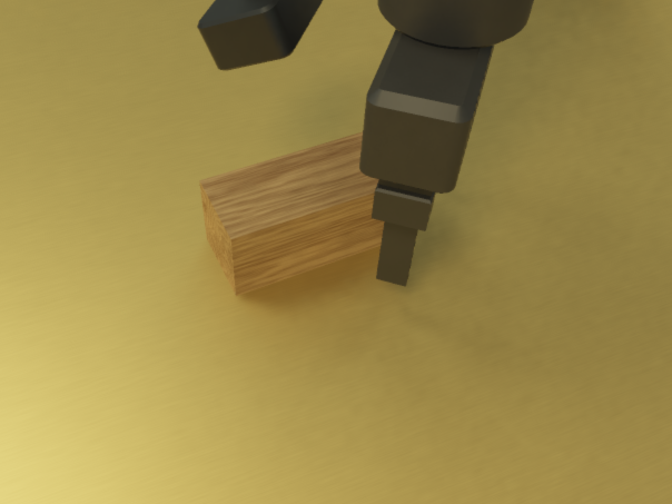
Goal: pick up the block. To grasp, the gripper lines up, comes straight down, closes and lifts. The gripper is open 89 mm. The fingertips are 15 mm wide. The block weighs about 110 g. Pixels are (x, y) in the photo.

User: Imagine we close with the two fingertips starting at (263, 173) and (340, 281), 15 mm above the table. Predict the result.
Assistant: It's held firmly, and lifts cleanly.
